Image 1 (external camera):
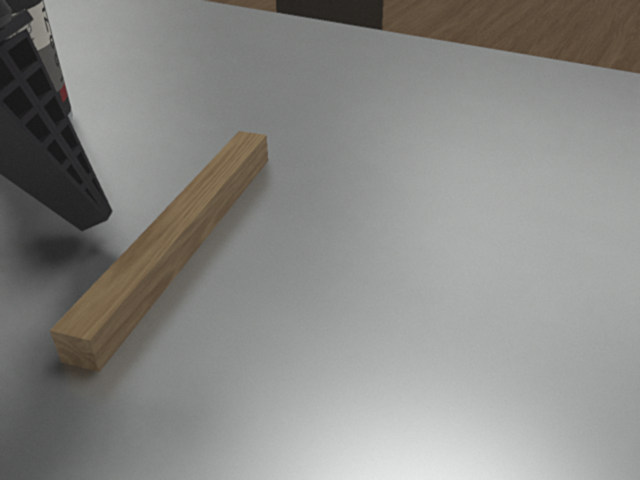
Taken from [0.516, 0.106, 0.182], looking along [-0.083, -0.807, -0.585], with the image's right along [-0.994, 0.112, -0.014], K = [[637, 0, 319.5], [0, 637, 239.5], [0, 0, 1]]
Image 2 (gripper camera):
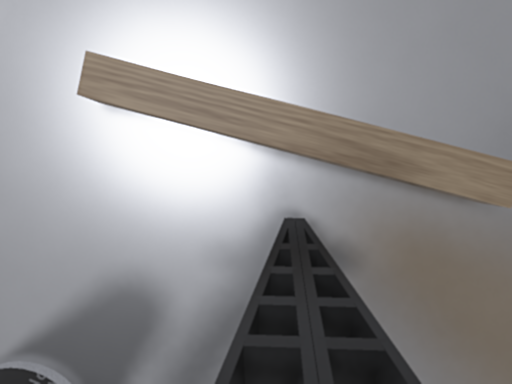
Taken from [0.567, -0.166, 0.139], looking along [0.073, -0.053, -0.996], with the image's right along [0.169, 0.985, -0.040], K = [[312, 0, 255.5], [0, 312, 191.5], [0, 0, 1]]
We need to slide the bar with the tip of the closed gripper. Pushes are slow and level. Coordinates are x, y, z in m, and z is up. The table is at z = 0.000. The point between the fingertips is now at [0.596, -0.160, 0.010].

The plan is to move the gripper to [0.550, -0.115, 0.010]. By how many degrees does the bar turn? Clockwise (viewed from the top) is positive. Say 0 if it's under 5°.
-22

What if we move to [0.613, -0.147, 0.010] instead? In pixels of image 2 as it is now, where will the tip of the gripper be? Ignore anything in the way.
[330, 265]

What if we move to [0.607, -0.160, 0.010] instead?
[297, 257]

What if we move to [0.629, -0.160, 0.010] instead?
[305, 308]
